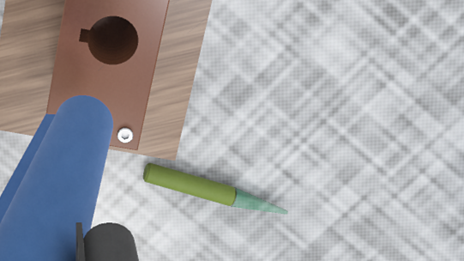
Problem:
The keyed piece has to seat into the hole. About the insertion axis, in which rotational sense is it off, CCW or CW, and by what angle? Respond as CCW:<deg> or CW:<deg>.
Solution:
CCW:10
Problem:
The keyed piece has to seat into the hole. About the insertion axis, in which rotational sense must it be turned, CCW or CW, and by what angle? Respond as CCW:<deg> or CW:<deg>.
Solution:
CW:10
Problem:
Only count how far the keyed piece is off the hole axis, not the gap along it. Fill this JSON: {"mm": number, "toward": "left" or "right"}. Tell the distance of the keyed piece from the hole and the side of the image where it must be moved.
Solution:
{"mm": 9.3, "toward": "right"}
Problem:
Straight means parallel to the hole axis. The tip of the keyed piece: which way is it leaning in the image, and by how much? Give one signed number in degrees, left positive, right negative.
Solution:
-6°
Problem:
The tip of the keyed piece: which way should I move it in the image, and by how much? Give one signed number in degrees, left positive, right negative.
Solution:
6°
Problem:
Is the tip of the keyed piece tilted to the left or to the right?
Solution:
The tip is tilted to the right.
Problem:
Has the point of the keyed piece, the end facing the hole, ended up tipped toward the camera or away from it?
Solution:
Away from it
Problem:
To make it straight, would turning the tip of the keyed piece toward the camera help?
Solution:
Yes
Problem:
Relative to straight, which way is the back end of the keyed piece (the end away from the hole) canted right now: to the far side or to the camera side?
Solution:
Camera side
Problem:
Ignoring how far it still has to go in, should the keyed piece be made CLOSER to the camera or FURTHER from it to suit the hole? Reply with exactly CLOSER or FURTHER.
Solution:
CLOSER
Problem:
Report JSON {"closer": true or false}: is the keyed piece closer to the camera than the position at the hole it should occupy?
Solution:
{"closer": false}
